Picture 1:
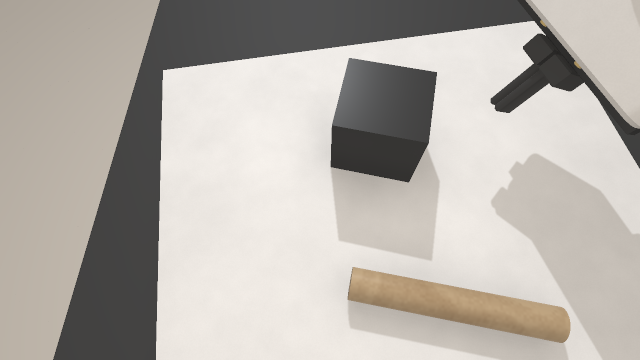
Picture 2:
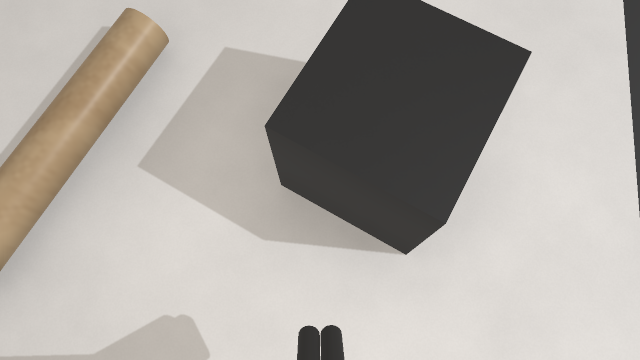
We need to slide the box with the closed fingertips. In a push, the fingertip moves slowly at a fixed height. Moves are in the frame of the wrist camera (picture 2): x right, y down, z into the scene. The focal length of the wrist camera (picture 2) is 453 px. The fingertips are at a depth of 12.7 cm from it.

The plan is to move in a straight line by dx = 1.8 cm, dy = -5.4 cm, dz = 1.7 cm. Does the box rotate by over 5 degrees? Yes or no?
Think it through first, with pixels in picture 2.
The push goes from (320, 350) to (377, 162).
In picture 2, it goes mostly up.
The center of mass is at (387, 128). Projected to the push's height, it's at (396, 102).
The push's line passes through the center of mass.
Pushing up, through the center of mass, slides it with almost no turn.
Answer: No
